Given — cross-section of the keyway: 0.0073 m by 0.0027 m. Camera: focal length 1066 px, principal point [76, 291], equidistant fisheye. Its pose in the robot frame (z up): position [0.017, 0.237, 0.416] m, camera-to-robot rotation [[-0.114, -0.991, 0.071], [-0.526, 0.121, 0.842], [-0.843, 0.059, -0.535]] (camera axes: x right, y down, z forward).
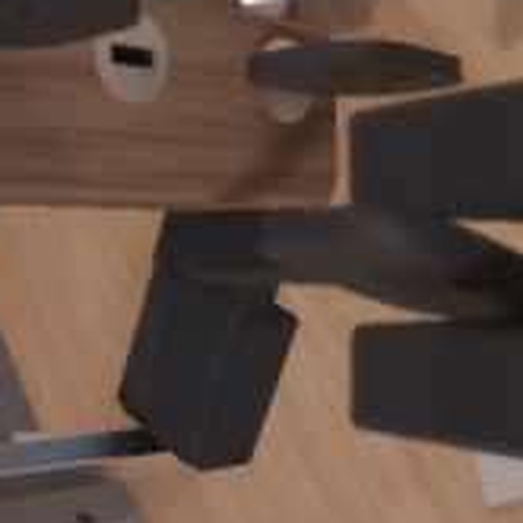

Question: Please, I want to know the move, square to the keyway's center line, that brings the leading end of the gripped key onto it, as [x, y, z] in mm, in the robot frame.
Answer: [28.1, -4.9, 4.7]

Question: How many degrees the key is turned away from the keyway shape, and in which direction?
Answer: 17.5° clockwise

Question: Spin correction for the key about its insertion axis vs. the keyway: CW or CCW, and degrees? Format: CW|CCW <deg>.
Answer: CCW 17.5

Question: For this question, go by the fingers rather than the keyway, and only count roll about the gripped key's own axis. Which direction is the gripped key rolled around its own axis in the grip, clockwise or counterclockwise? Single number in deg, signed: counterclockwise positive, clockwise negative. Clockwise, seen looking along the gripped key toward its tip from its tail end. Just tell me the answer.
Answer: -17.5

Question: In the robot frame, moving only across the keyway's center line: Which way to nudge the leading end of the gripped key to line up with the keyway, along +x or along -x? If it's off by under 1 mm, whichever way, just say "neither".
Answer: +x

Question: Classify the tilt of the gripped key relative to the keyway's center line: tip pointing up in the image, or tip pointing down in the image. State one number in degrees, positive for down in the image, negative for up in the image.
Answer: 3.0

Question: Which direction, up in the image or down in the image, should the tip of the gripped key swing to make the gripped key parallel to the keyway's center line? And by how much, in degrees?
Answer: 3.0° up

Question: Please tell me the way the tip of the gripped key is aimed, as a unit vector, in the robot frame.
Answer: [0.12, 0.98, -0.15]

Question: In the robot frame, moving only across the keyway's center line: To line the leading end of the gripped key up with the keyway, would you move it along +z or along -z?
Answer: +z

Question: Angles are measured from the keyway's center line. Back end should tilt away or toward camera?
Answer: away

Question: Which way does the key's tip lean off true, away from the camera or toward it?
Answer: Away

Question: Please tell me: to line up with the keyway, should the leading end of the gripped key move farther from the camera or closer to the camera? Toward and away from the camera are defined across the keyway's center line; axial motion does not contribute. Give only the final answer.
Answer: Closer

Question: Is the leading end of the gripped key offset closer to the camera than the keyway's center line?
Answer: No

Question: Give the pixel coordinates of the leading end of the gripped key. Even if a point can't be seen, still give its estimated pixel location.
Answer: [192, 270]

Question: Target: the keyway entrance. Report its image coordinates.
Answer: [132, 56]

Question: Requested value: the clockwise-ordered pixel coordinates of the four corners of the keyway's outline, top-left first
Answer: [111, 42], [153, 49], [153, 69], [110, 63]

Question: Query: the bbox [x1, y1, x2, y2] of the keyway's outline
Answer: [110, 42, 153, 69]

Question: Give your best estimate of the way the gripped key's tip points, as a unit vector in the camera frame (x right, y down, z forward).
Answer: [-0.41, -0.01, 0.91]

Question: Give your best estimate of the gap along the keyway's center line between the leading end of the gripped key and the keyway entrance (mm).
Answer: 5.4

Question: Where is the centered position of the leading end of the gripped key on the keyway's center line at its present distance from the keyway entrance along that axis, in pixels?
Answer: [159, 50]

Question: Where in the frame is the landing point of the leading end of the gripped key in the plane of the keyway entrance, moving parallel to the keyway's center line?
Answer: [165, 269]
